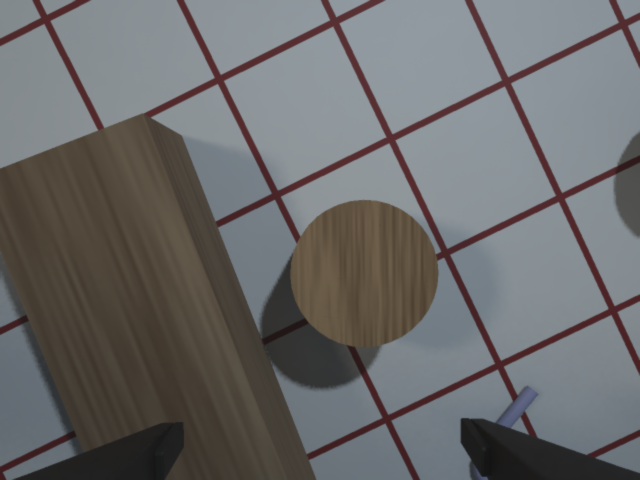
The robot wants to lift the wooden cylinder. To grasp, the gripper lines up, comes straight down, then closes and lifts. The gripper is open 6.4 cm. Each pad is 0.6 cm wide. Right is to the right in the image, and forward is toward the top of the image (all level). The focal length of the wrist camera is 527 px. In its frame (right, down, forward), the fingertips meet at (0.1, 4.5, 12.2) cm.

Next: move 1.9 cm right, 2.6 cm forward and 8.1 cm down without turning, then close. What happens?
It's held firmly, and lifts cleanly.

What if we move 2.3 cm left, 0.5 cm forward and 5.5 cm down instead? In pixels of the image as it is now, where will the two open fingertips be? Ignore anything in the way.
(156, 351) and (347, 349)
